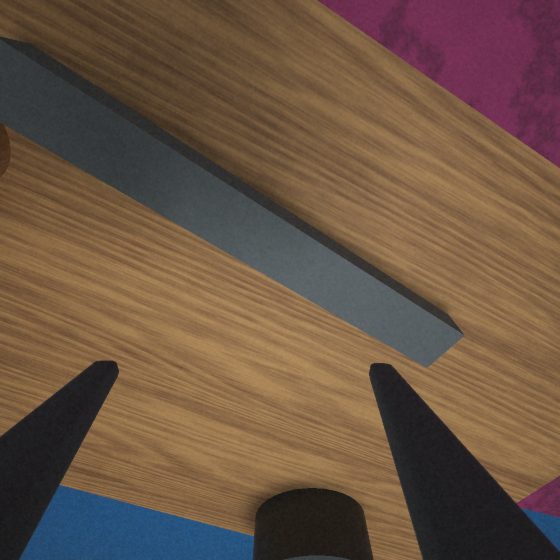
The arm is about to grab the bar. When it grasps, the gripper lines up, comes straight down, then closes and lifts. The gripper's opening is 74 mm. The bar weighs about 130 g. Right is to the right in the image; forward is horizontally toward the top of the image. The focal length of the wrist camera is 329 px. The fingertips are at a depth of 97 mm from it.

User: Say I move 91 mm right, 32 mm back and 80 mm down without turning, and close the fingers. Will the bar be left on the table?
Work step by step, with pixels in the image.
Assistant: Open fingertips: (359, 307) and (492, 309)
Their height above the table: 11 mm
Way in: a finger hits the bar at (353, 320).
Answer: Yes

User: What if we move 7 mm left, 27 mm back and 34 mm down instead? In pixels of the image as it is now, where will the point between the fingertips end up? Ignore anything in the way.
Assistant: (238, 360)
